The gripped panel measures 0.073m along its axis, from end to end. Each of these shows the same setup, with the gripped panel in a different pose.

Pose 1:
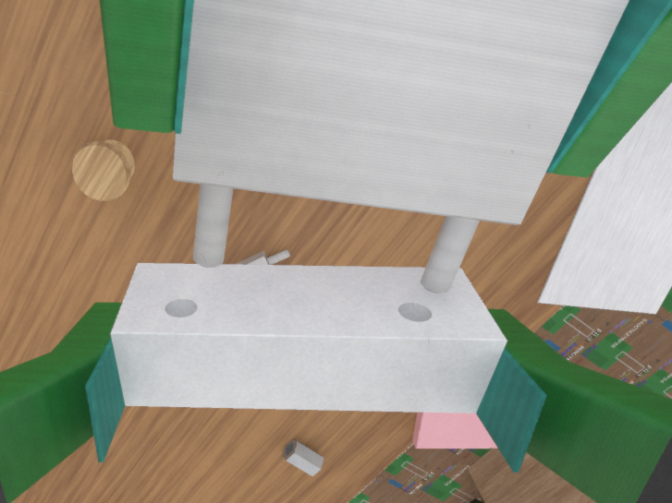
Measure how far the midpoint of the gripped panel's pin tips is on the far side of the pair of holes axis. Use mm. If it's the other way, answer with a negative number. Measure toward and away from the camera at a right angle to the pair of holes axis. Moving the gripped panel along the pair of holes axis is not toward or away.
5.1
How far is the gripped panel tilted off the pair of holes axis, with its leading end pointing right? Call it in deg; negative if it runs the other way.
-7
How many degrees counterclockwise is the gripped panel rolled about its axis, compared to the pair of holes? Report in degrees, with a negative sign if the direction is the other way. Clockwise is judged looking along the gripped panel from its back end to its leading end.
3
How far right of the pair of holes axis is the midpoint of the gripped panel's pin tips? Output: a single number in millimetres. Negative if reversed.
4.2
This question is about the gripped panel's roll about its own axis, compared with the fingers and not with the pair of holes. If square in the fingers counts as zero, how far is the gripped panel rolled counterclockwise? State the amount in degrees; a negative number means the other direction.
-8
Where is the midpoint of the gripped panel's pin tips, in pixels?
[323, 275]
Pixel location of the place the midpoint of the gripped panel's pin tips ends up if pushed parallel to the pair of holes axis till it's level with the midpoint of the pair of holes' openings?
[321, 297]

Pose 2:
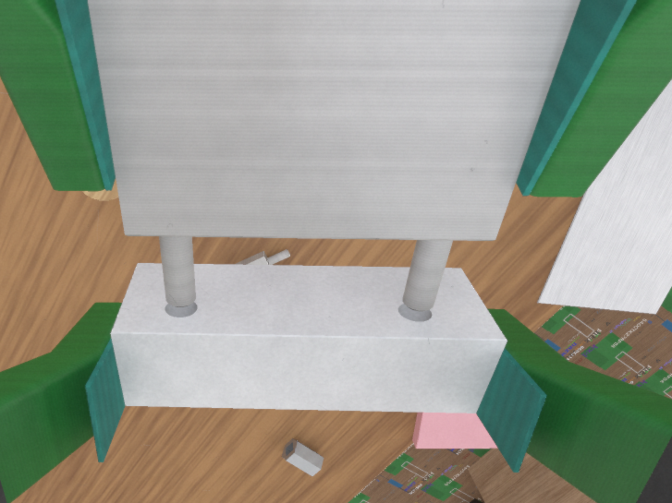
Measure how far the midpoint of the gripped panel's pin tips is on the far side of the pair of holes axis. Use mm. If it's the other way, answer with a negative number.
0.1
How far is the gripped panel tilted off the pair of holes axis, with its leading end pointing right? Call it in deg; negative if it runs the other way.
0
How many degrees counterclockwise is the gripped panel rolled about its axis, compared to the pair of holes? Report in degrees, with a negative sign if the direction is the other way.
0
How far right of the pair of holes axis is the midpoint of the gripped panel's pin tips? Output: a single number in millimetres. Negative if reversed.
0.1
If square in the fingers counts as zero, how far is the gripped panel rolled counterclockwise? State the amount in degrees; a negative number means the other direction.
0
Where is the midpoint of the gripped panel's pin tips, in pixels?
[298, 302]
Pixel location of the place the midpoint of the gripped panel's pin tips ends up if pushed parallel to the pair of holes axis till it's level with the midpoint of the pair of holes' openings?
[298, 309]

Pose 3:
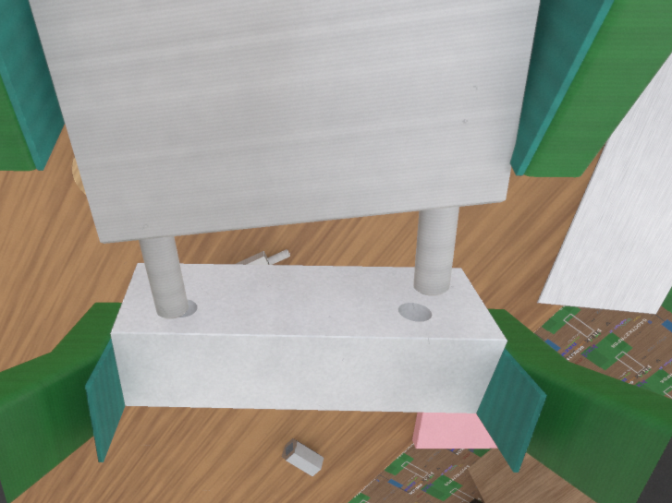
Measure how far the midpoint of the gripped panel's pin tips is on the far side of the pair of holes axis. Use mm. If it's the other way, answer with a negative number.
-6.1
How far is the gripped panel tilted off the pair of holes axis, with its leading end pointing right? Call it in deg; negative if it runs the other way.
8
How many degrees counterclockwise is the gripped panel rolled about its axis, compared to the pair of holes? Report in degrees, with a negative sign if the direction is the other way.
0
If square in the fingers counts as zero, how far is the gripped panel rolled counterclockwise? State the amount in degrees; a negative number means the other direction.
0
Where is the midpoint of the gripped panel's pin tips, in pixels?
[299, 301]
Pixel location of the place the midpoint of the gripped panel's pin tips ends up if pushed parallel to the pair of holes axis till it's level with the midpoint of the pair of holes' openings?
[296, 329]

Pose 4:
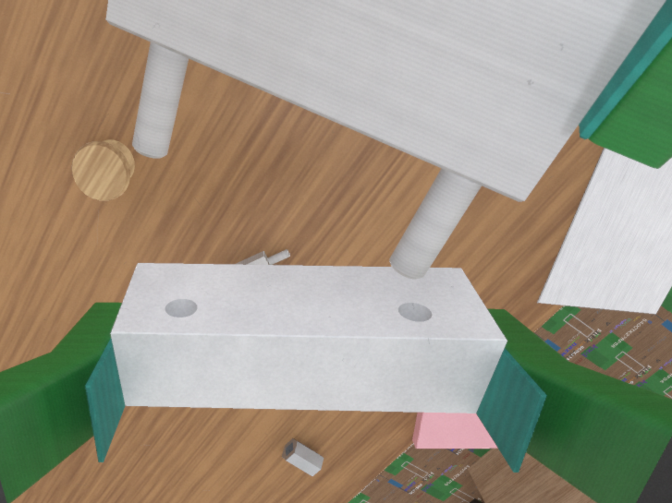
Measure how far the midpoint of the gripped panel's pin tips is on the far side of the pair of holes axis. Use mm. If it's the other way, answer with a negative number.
-4.8
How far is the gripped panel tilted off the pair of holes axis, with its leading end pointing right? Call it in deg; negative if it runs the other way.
-17
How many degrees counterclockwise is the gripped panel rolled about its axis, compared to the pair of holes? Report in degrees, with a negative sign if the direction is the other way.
-19
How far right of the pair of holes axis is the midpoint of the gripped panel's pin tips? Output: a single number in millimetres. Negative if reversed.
-5.3
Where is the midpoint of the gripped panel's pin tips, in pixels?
[273, 209]
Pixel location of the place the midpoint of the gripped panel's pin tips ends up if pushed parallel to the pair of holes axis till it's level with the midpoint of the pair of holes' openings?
[267, 323]

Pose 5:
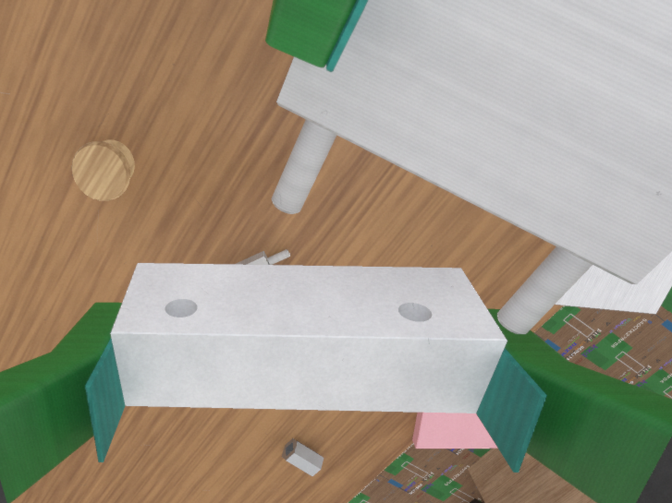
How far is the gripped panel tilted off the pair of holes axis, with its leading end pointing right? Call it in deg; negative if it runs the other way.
-20
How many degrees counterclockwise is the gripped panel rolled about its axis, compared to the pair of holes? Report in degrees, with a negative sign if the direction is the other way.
-20
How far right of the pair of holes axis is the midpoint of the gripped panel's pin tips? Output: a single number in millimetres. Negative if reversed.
16.0
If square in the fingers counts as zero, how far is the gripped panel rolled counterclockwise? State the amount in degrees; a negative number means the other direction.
-20
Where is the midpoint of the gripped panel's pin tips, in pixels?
[395, 265]
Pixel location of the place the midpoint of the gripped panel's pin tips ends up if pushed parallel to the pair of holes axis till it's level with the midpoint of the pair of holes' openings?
[384, 311]

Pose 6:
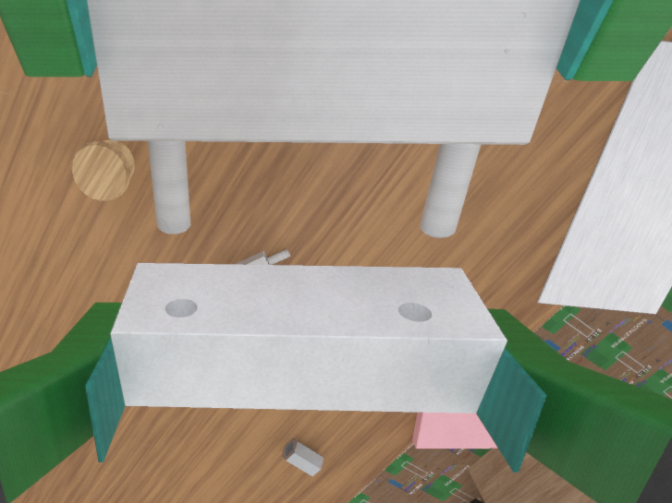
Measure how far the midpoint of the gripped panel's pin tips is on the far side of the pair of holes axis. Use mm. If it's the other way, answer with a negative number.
0.0
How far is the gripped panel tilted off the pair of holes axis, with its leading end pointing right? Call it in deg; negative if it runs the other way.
0
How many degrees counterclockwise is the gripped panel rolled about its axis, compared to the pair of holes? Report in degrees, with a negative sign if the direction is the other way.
0
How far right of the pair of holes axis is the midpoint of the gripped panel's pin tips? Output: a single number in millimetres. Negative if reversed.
0.0
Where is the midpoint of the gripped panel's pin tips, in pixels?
[304, 229]
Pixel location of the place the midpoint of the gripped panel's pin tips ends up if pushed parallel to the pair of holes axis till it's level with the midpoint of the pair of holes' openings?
[297, 309]
